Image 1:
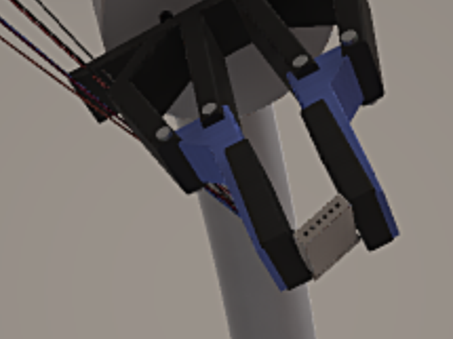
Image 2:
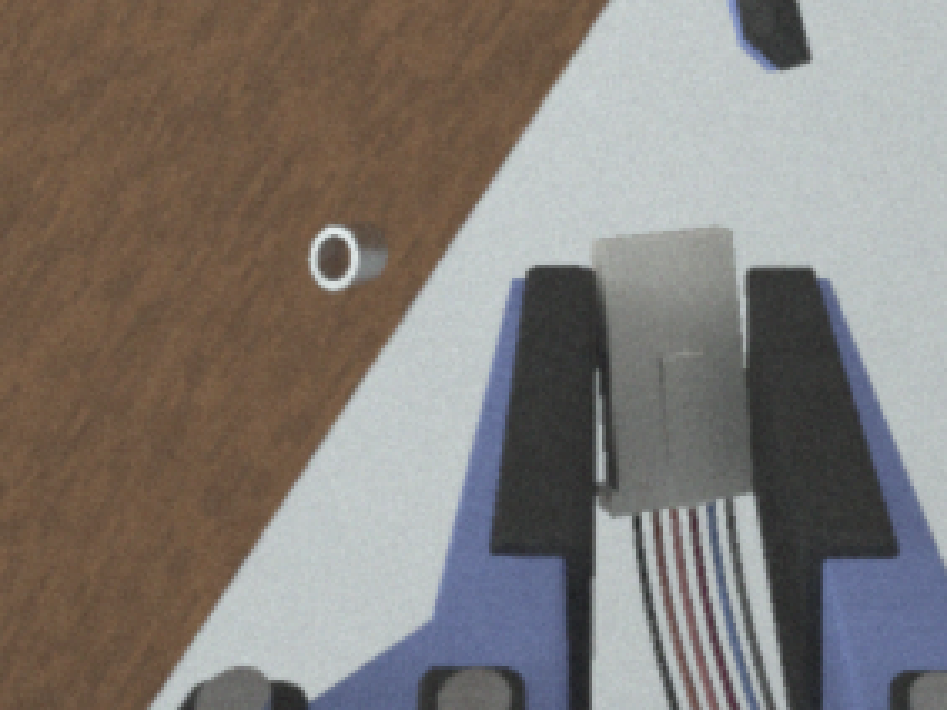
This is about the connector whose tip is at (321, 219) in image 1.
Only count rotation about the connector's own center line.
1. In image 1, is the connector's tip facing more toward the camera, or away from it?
Toward
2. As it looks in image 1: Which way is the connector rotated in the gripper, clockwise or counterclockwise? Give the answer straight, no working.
Counterclockwise
